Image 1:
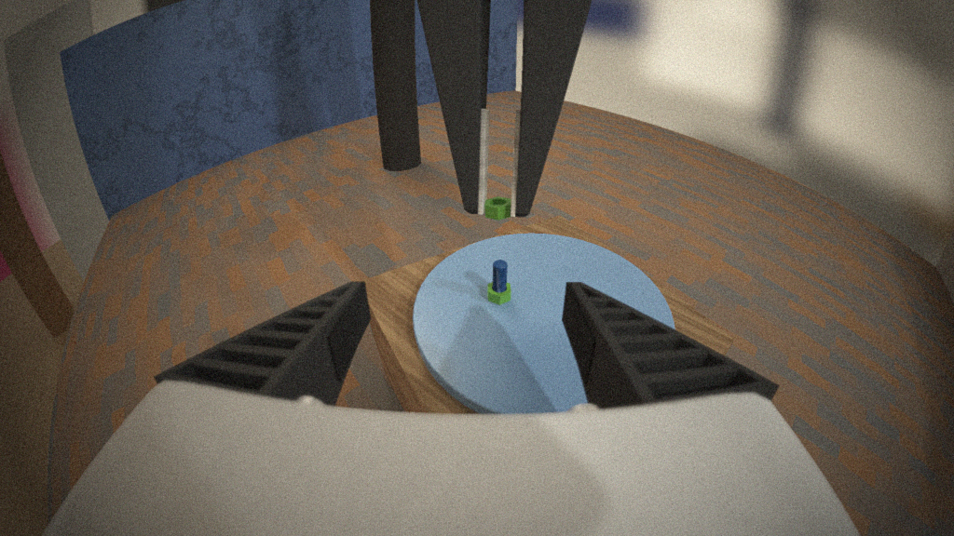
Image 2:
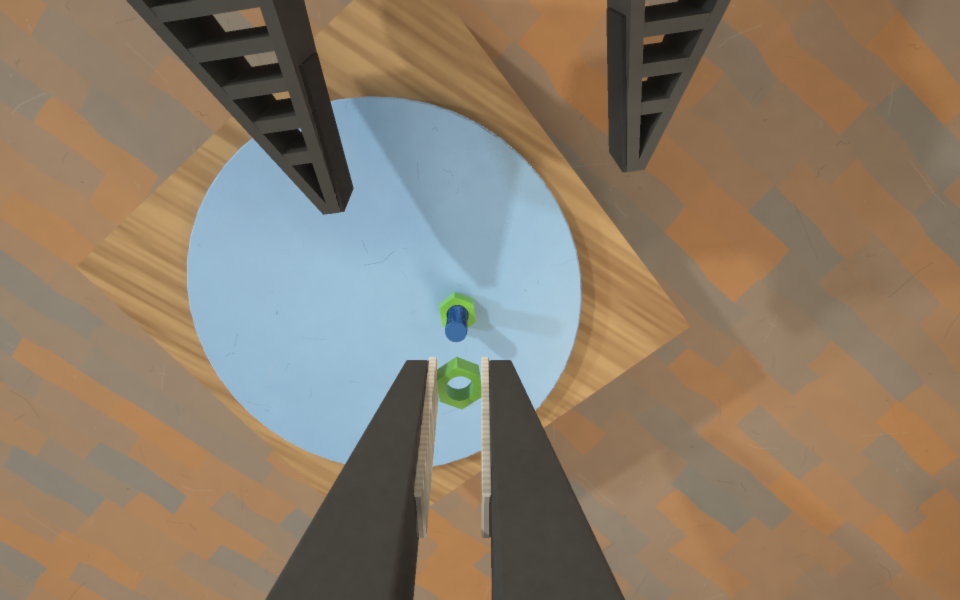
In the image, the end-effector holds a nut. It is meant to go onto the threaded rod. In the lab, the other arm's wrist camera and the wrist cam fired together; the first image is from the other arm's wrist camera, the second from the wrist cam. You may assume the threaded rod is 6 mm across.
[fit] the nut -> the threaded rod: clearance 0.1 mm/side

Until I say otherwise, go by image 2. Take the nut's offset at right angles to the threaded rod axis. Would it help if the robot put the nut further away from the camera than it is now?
No
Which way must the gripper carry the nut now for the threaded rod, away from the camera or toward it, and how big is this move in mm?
Toward the camera, 2.3 mm.
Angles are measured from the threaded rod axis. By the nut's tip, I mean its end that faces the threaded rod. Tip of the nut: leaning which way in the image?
Left
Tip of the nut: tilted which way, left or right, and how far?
5° to the left
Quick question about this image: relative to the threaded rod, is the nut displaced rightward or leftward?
It's displaced rightward.
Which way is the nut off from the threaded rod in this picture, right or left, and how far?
Right, 1.6 mm
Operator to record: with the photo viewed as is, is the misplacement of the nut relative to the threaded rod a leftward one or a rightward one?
Rightward
